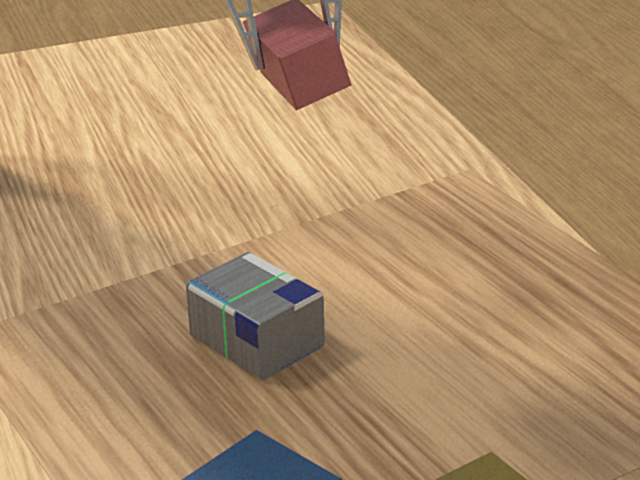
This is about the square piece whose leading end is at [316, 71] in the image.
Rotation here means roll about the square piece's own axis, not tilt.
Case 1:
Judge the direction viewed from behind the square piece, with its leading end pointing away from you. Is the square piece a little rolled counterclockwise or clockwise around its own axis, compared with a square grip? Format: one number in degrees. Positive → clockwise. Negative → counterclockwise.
+15

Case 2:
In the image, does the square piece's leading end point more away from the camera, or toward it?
toward
